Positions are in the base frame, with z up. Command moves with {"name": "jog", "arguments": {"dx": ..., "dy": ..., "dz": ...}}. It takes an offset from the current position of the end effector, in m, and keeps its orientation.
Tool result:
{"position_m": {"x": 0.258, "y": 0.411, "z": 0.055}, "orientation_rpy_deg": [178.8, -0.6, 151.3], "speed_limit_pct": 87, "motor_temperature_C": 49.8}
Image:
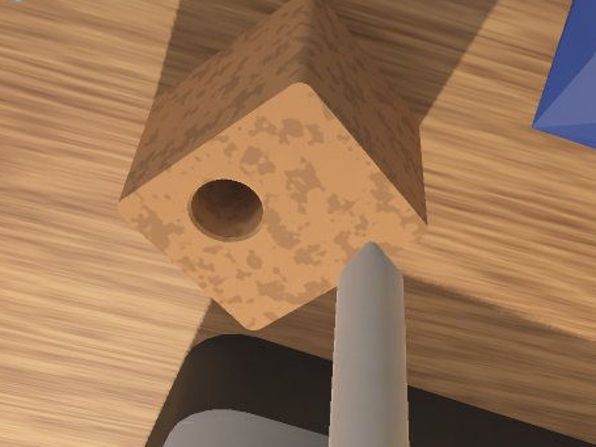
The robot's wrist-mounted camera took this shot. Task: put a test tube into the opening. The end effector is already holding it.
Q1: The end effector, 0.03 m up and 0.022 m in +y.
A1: {"name": "jog", "arguments": {"dx": 0.000, "dy": 0.022, "dz": 0.030}}
